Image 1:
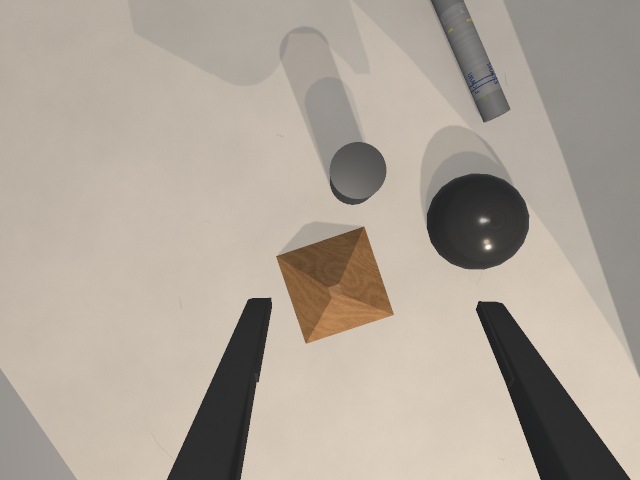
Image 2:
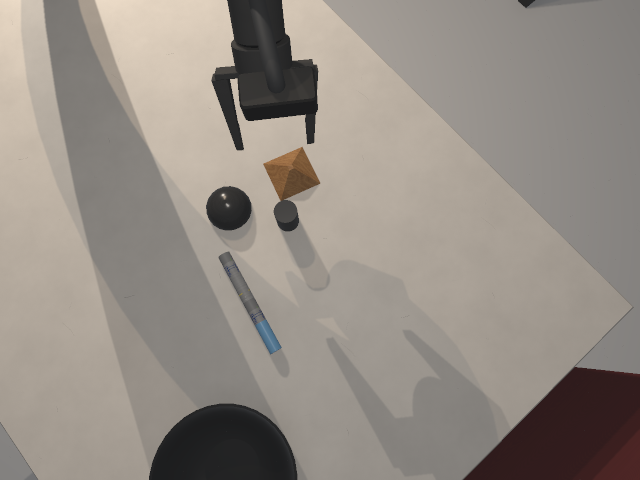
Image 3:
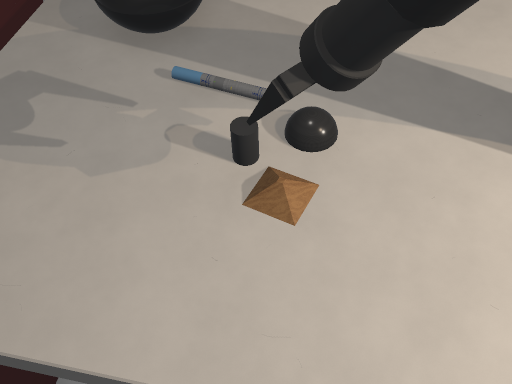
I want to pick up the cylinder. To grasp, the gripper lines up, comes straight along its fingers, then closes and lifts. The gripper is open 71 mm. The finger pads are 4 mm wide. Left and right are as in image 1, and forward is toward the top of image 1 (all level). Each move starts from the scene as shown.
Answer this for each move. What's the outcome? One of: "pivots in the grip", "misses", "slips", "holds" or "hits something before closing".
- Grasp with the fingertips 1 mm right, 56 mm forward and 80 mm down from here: holds
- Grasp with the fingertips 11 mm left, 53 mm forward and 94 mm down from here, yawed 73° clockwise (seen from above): slips
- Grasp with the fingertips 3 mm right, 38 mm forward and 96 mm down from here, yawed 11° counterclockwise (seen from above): misses
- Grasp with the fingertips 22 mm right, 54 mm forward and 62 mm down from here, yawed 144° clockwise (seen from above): misses
